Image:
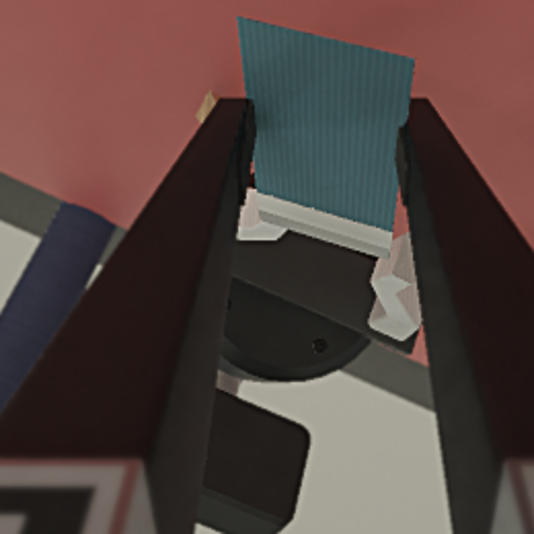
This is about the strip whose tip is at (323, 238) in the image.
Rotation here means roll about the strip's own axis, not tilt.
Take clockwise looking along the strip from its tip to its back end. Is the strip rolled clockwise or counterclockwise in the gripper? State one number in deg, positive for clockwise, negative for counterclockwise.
-20
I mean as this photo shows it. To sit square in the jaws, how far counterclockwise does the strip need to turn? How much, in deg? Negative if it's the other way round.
20
